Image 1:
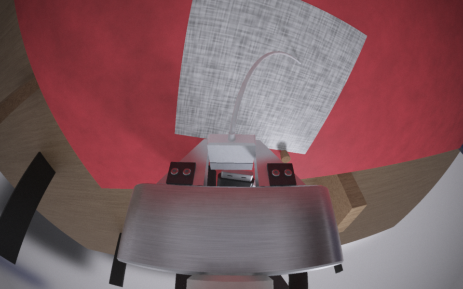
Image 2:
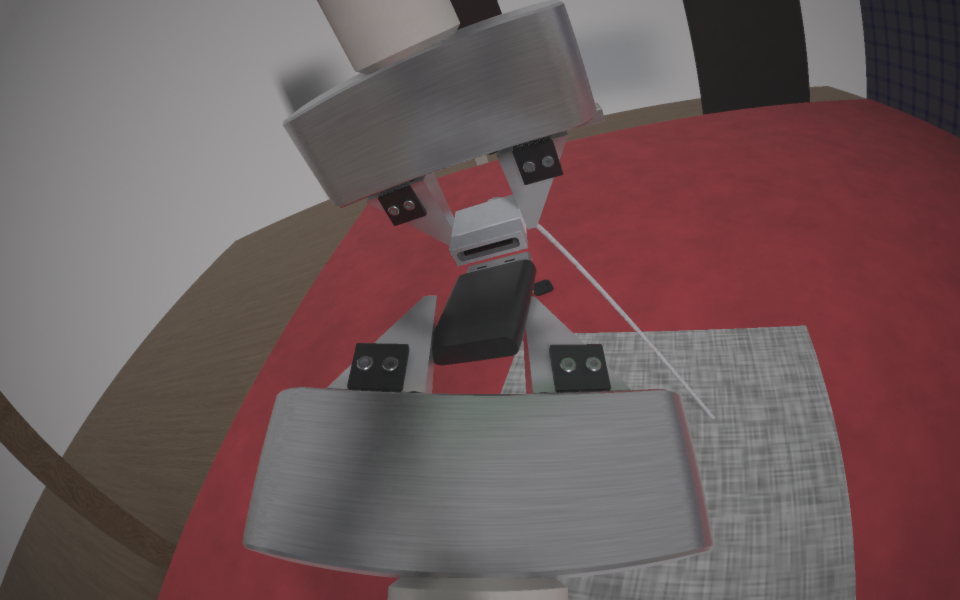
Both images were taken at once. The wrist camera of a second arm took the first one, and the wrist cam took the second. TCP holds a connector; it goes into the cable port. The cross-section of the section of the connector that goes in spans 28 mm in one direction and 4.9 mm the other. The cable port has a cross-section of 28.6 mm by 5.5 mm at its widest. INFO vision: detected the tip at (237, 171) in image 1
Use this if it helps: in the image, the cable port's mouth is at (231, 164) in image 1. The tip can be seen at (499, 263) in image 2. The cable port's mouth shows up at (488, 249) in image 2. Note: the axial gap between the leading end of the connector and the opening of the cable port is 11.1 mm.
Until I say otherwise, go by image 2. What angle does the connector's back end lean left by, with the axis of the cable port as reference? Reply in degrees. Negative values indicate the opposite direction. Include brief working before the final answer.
Tip at (499, 263)
50 mm back along its center line: (470, 351)
If it were straight, that would be at (496, 364)
The difference has a component of 26.6 px left
At about 3.11 px/mm, that's 26.6 / 3.11 = 8.6 mm
Its back end leans asin(8.6 / 50) = 10° that way, so its tip points right
=> 10
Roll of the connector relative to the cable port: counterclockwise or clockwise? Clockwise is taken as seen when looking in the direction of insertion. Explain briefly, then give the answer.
Across its tip, its midline runs from (469, 270) to (531, 255)
Matched to the cable port, that would run from (469, 269) to (532, 257)
So it's rolled about 4° counterclockwise
=> Counterclockwise
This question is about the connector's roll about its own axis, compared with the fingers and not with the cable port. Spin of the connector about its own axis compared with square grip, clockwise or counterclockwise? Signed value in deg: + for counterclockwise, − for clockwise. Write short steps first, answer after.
Across its tip, its midline runs from (469, 270) to (531, 255)
Square in the fingers, that would run from (466, 259) to (533, 268)
So it's rolled about 25° counterclockwise
=> 25
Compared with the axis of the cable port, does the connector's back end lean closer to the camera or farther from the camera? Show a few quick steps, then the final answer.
If it were straight, the connector would be seen about 41° from end-on
It's seen about 36° from end-on
Its back end leans 41 - 36 = 5° closer to the camera, so its tip points farther from the camera
=> Closer
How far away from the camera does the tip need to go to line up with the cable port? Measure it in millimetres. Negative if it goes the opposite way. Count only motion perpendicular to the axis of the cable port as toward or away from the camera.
1.9
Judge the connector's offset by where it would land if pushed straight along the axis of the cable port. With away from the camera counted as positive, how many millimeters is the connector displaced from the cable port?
-1.9 mm
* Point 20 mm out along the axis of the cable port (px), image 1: (231, 176)
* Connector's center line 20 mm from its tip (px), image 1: (234, 185)
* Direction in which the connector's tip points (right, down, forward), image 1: [0.13, -0.74, -0.66]
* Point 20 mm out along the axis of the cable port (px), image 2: (486, 281)
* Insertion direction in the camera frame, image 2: [0.05, -0.72, 0.69]
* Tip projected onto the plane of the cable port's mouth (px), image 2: (500, 246)
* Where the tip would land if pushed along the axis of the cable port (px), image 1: (238, 164)
